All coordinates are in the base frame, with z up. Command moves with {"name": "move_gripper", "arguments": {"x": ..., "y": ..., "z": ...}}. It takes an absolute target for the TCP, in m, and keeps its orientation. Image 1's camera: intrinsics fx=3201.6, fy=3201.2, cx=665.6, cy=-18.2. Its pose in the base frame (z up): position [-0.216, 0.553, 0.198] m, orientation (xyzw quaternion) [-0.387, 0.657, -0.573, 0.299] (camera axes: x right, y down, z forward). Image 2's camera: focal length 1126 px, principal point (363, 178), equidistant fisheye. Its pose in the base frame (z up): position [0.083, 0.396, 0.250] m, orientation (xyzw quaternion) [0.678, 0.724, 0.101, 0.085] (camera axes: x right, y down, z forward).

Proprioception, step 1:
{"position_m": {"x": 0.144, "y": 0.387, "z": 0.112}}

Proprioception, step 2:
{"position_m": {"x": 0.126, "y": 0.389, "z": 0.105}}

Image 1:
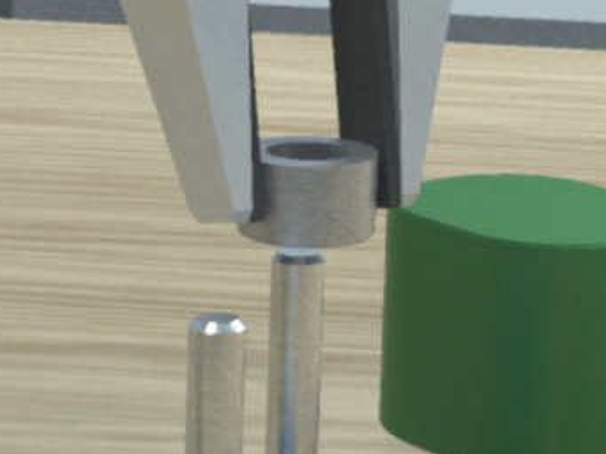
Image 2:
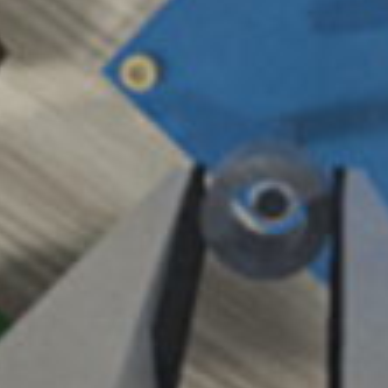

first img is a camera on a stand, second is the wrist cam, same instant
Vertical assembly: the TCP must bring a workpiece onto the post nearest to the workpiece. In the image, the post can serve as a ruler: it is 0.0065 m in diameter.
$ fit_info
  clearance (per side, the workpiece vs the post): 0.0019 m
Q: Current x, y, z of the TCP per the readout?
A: {"x": 0.126, "y": 0.389, "z": 0.105}
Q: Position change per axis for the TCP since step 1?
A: {"x": -0.018, "y": 0.002, "z": -0.007}
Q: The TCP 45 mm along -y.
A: {"name": "move_gripper", "arguments": {"x": 0.126, "y": 0.344, "z": 0.105}}
